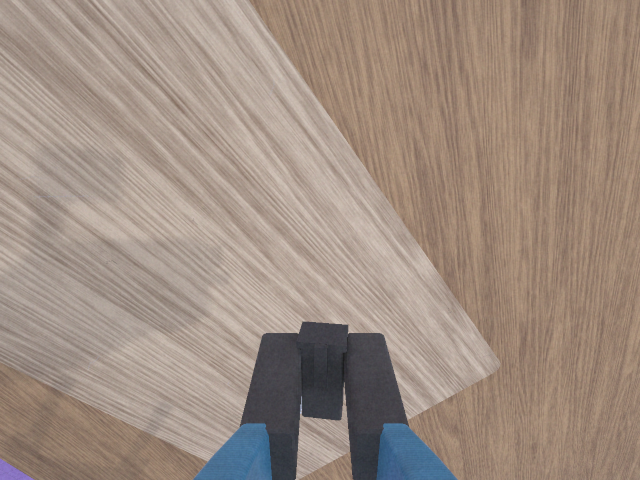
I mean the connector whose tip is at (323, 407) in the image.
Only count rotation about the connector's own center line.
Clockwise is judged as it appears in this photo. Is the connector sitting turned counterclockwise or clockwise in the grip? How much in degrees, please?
8° clockwise
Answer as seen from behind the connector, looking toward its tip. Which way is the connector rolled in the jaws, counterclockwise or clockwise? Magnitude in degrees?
8° clockwise
